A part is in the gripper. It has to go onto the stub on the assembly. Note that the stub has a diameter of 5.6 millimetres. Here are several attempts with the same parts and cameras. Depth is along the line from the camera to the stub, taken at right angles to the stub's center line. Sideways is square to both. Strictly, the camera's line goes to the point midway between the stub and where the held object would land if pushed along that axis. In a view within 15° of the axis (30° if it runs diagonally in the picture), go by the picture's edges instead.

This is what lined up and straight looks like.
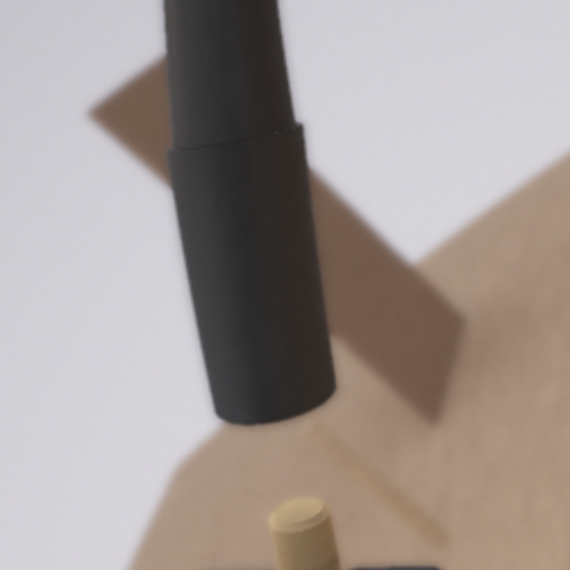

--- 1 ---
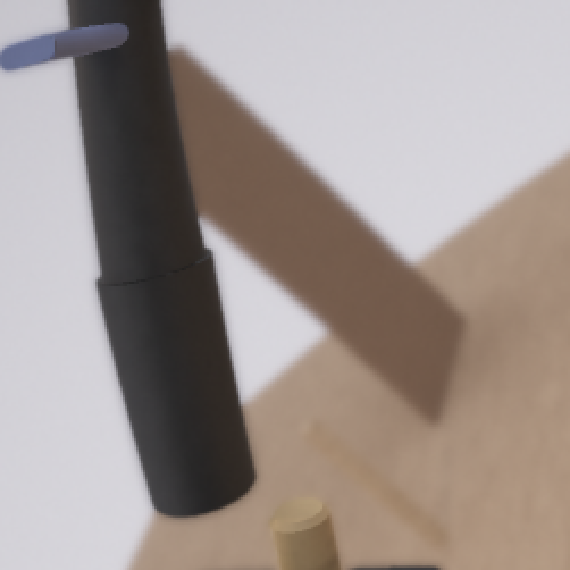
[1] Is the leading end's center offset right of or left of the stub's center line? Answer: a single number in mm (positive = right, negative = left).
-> -8

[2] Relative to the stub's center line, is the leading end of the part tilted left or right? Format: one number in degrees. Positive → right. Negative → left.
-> 0

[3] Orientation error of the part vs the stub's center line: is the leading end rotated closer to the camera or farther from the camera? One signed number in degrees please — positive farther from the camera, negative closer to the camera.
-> 0

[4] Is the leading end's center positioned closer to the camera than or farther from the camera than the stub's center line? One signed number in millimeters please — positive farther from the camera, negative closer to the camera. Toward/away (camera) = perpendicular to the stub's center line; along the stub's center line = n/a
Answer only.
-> 8
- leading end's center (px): (204, 491)

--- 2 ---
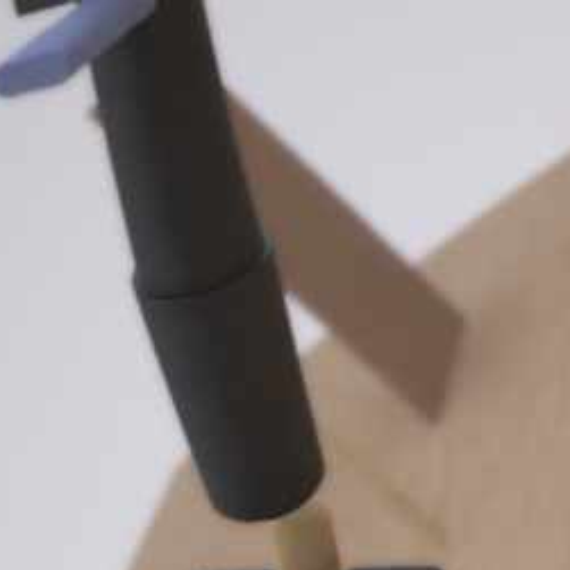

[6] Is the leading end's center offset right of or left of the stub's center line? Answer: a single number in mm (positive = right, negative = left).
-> -2

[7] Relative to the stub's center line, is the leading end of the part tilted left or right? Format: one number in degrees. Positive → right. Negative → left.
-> 4

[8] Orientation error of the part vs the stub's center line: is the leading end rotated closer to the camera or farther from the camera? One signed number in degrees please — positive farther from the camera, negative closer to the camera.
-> 15

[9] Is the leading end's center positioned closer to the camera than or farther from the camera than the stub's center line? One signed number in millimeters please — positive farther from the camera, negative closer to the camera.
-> 0
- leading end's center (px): (266, 480)

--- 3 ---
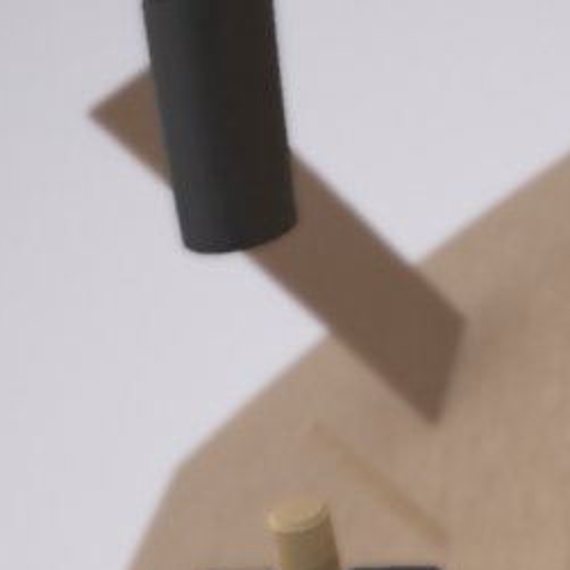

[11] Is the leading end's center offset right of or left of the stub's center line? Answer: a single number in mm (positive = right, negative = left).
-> -1

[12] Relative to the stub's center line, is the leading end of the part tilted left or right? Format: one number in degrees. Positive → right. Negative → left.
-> 1

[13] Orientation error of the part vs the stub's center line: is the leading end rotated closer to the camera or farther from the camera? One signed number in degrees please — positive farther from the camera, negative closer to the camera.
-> 9

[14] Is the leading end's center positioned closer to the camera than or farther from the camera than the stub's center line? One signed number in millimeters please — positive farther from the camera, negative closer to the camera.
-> 11
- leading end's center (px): (240, 232)

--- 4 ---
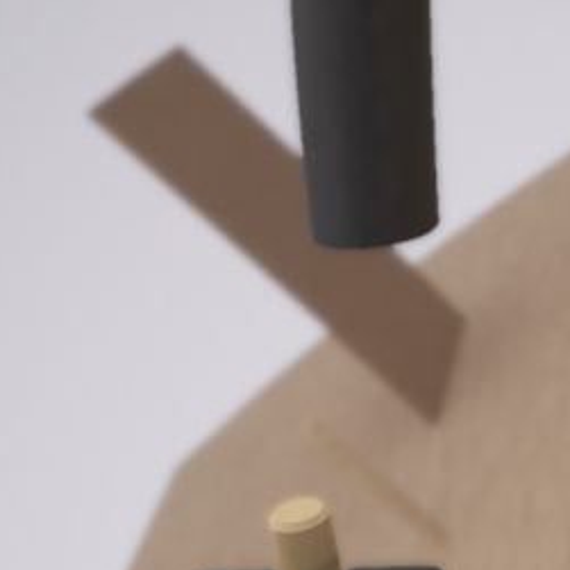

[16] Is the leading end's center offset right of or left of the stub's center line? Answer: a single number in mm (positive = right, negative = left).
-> 10

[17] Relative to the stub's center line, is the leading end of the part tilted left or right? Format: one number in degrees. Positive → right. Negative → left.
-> -1

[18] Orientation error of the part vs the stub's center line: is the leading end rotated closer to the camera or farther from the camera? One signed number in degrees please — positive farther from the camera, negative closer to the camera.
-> 3

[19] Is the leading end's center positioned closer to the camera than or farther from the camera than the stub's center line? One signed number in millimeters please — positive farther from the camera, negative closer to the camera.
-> 3
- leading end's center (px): (375, 231)

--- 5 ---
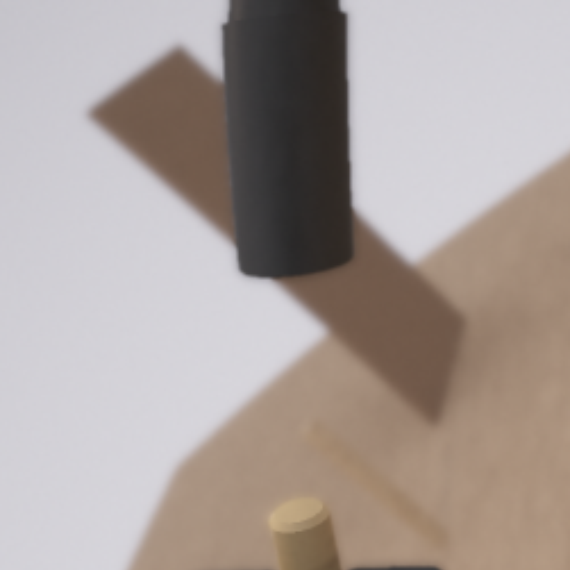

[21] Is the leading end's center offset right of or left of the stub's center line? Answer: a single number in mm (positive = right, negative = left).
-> 4

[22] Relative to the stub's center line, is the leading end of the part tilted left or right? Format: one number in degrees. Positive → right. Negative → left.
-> -3

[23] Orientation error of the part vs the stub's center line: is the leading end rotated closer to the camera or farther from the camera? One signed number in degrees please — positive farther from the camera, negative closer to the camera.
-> -1

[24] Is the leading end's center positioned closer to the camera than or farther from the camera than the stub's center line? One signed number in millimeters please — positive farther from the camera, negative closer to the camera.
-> 10
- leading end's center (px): (296, 264)

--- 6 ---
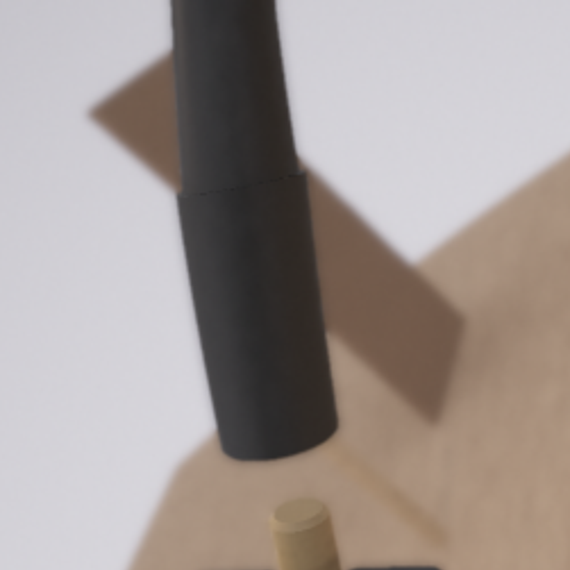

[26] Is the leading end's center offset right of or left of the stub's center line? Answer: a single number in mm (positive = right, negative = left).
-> 0

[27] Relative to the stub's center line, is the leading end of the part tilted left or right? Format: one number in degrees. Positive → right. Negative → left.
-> -1

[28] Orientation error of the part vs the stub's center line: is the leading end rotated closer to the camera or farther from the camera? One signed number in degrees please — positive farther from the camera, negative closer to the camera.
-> -3

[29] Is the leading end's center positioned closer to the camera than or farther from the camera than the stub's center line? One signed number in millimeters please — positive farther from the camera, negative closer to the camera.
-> 1
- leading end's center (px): (280, 438)

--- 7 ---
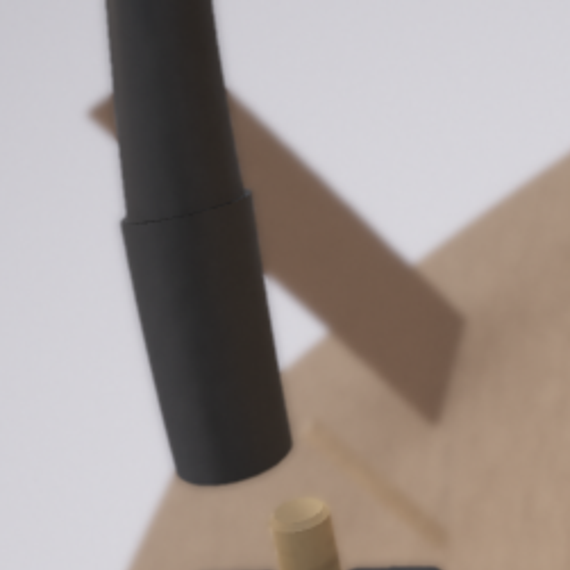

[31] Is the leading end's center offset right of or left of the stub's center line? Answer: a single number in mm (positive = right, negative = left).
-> -4

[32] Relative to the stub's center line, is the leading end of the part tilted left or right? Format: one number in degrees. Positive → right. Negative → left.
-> 0

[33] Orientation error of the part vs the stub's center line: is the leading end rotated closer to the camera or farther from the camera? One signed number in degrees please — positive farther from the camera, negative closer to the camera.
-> 0
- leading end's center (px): (234, 458)
